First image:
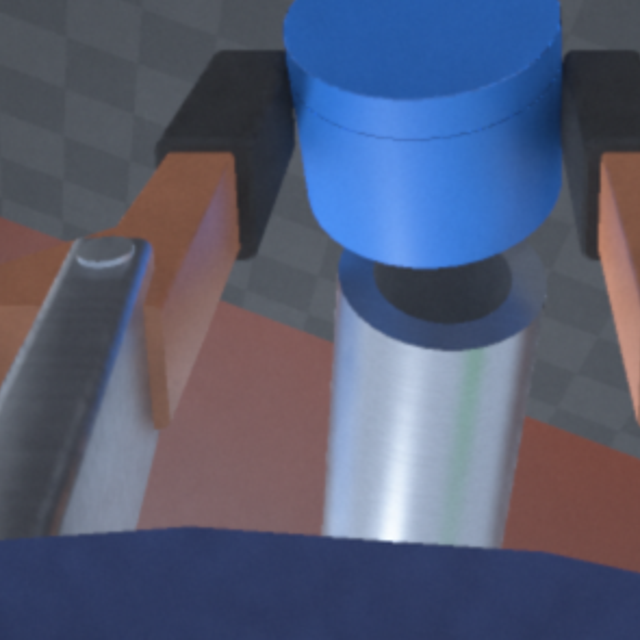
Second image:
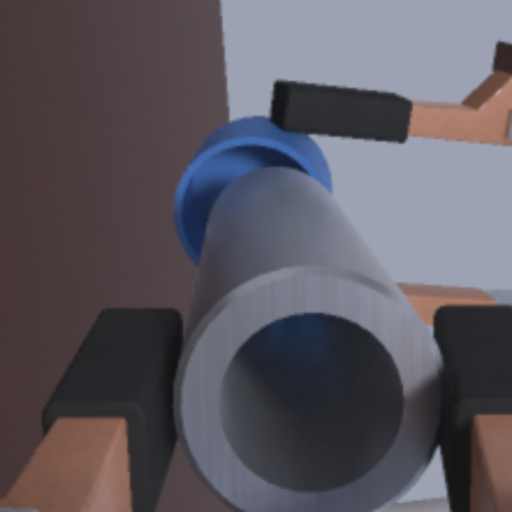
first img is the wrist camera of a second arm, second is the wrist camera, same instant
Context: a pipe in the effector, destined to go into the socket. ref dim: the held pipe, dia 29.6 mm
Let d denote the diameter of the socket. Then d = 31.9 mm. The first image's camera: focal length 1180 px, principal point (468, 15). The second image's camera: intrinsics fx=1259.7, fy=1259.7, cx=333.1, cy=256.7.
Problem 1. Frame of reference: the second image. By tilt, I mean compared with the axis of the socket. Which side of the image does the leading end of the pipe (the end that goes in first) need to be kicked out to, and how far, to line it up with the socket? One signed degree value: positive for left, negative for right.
-5°
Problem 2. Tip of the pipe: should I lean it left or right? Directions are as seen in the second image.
Right.
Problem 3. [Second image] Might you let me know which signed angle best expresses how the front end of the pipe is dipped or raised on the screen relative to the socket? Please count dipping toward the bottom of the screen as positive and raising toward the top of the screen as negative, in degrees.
+8°
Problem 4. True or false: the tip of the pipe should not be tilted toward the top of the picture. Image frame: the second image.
False
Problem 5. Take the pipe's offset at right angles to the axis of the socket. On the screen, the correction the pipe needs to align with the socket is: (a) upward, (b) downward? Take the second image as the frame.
(a) upward
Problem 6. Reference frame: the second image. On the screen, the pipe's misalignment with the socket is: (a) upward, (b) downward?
(b) downward
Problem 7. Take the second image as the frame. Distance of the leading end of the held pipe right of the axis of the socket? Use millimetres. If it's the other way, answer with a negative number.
6.0
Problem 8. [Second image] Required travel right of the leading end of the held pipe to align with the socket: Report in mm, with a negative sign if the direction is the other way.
-6.0
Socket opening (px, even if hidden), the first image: (435, 175)
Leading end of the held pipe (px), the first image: (443, 273)
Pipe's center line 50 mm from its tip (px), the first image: (415, 507)
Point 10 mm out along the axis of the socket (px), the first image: (439, 228)
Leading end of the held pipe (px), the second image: (275, 235)
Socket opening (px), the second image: (252, 214)
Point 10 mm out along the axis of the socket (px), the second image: (248, 226)
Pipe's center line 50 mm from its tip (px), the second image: (283, 272)
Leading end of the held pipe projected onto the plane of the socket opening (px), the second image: (278, 220)
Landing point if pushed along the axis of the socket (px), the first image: (437, 205)
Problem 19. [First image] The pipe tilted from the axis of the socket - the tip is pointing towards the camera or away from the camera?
Away
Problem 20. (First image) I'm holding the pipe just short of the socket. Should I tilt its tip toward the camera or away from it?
Toward the camera.
